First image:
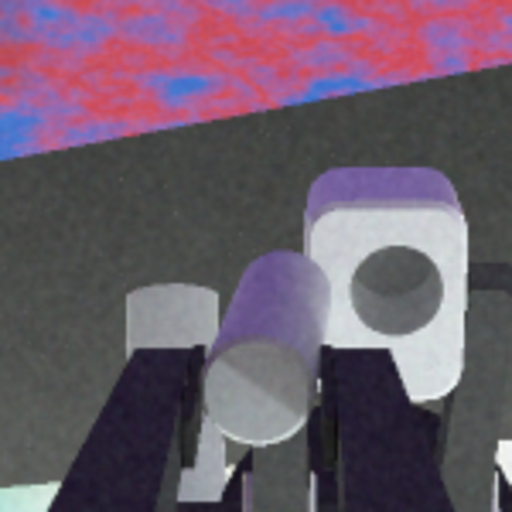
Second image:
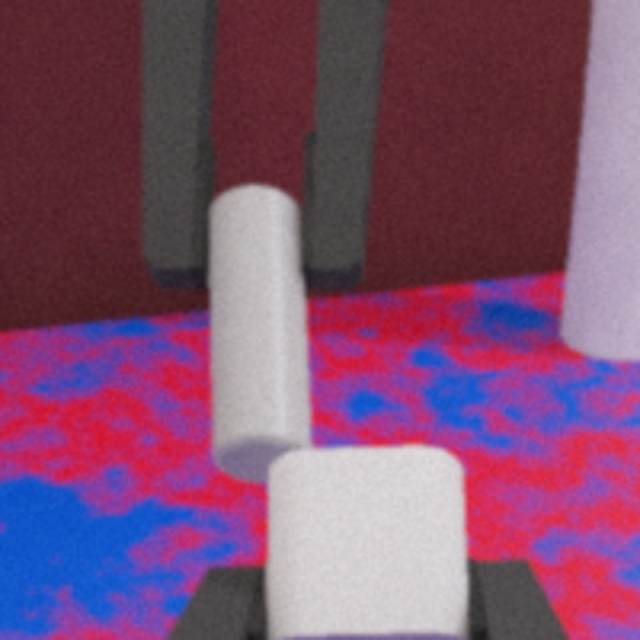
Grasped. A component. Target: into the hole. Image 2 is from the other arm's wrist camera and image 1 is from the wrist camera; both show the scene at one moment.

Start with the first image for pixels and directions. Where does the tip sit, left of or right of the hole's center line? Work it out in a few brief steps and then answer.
Tip at (285, 295), hole at (396, 291)
Gap along the axis ≈ 7.6 mm
Pushed straight in, it lands at (287, 281)
Its miss has a component of 109.4 px left
Scale that way ≈ 6.5 px/mm
Offset = 109.4 / 6.5 = 16.8 mm
Answer: Left
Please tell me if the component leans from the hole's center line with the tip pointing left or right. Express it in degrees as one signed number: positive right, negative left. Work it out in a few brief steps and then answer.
Tip at (285, 295)
30 mm back along its center line: (266, 359)
If it were straight, that would be at (275, 365)
The difference has a component of 9.3 px left
At about 7.82 px/mm, that's 9.3 / 7.82 = 1.2 mm
Its tail end leans asin(1.2 / 30) = 2° that way, so its tip points right
Answer: 2
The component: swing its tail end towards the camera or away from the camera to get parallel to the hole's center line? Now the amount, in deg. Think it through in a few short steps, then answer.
If it were straight, the component would be seen about 17° from end-on
It's seen about 16° from end-on
Its tail end leans 17 - 16 = 1° towards the camera, so its tip points away from the camera
Answer: Away, 1 degree
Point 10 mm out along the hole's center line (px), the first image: (399, 311)
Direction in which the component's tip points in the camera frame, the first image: [0.07, -0.41, 0.91]
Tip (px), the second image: (263, 463)
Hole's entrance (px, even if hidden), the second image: (381, 504)
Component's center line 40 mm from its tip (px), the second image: (255, 227)
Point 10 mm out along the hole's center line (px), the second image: (380, 439)
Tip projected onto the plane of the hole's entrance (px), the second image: (262, 512)
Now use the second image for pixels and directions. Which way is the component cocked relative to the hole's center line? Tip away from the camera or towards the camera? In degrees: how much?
Towards, 2 degrees
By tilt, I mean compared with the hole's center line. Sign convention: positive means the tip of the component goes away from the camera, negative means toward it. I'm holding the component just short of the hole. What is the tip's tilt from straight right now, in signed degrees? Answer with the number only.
-2
